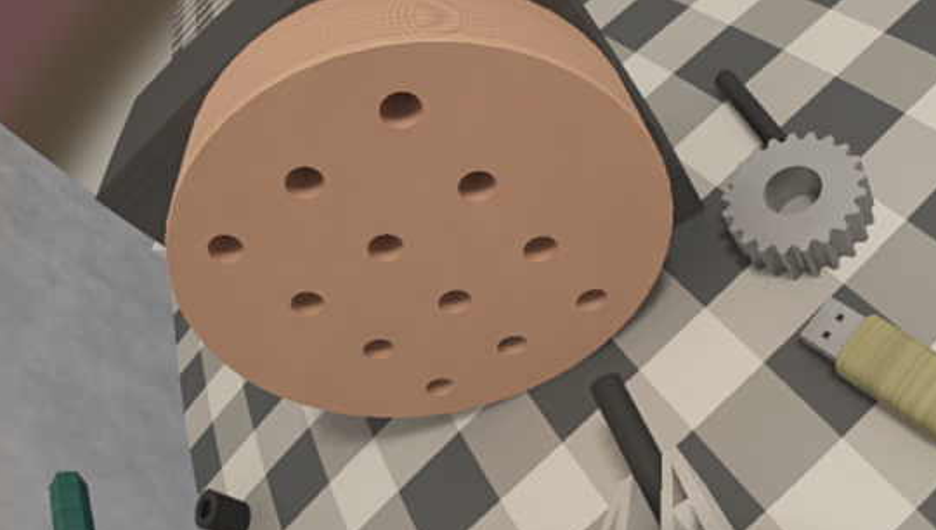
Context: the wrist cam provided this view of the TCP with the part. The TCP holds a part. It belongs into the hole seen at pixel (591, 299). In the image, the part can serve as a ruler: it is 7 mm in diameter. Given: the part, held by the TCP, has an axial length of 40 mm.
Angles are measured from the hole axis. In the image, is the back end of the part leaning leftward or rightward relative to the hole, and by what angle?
Rightward, 8°
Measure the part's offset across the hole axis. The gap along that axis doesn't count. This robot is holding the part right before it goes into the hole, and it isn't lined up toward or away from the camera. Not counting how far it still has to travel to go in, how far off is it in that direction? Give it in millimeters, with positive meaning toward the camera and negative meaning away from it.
+13.2 mm
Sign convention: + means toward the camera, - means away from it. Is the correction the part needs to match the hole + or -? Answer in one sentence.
The correction is -.
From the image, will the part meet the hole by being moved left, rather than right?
No
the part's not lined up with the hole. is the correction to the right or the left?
to the right
